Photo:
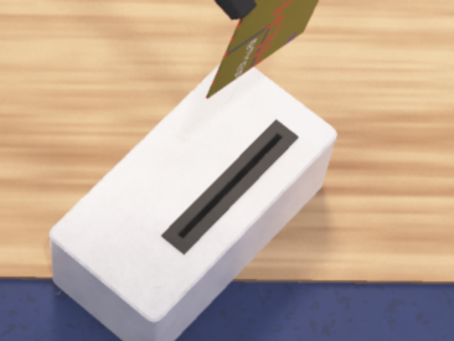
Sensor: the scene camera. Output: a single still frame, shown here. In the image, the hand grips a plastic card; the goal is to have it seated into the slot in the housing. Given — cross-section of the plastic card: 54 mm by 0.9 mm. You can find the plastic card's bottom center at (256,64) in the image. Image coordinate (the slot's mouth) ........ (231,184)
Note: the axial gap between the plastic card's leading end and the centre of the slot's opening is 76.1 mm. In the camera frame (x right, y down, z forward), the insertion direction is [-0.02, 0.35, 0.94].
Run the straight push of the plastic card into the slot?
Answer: No. Tilt the plastic card's top 12 degrees left and 18 degrees closer to the camera, pivoting on its bottom. Shift the plastic card 1.3 mm left and 2.9 mm closer to the camera. Then guide it straight in.
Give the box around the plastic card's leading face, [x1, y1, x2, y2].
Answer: [207, 32, 301, 97]
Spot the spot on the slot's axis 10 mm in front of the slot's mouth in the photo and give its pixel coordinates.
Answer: (233,171)
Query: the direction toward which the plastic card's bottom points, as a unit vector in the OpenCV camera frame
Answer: [-0.27, 0.57, 0.77]
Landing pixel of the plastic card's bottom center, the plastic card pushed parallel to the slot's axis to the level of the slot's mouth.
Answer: (235,178)
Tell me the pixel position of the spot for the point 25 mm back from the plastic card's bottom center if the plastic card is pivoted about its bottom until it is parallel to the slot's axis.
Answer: (264,18)
